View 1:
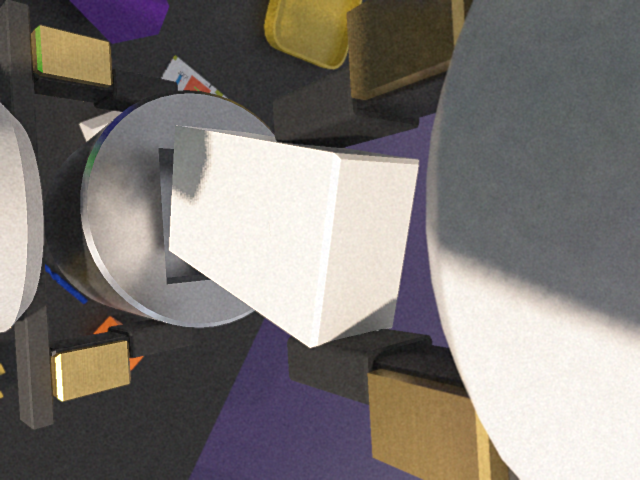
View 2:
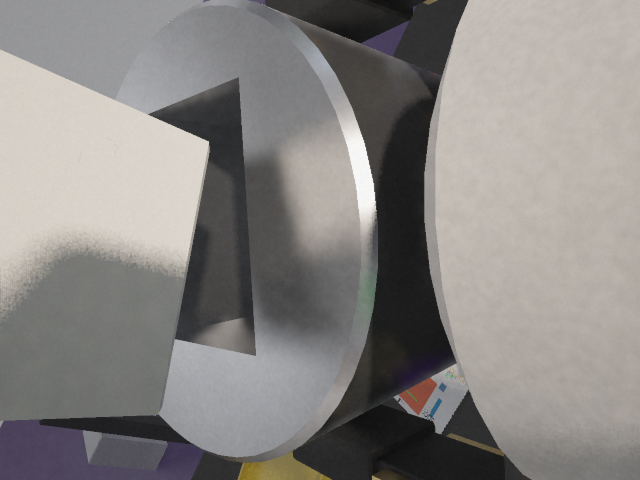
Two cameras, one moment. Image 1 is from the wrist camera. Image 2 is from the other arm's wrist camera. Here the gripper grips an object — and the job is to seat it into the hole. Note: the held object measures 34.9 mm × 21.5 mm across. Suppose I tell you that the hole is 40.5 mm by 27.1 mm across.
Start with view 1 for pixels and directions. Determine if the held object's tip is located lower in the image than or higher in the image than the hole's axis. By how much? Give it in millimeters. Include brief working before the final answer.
Tip at [206, 189], hole at [205, 215]
Gap along the axis ≈ 10.6 mm
Pushed straight in, it lands at [191, 193]
Its miss has a component of 24.3 px up in the image
Scale that way ≈ 3.24 px/mm
Offset = 24.3 / 3.24 = 7.5 mm
Answer: higher, 7.5 mm
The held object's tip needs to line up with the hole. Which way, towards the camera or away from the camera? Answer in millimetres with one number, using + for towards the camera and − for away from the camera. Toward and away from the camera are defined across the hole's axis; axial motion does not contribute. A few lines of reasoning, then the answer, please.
View 1: tip at [206, 189], hole at [205, 215]
View 2: tip at [149, 271], hole at [194, 222]
Let g be the gap along the axis, d the offset away from view 1's camera, and s the offset downward in view 1
s ≈ -7.5 mm
In view 1 it looks 1.8 mm out along the axis: 0.42 g + 0.9 d + 0.05 s = 1.8
In view 2 it looks 6.6 mm out along the axis: 0.84 g + 0.53 d + 0.12 s = 6.6
Solving: g = 10.5 mm, d = -2.5 mm
Answer: -2.5
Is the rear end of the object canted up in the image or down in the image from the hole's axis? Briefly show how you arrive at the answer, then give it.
Tip at [206, 189]
50 mm back along its center line: [309, 228]
If it were straight, that would be at [308, 162]
The difference has a component of 65.5 px down in the image
At about 4.74 px/mm, that's 65.5 / 4.74 = 13.8 mm
Its rear end leans asin(13.8 / 50) = 16° that way, so its tip points up in the image
Answer: down
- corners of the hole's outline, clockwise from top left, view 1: [158, 147], [239, 153], [247, 275], [166, 284]
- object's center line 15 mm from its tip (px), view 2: [35, 249]
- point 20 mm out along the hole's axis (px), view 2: [65, 226]
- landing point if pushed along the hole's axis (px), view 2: [211, 264]
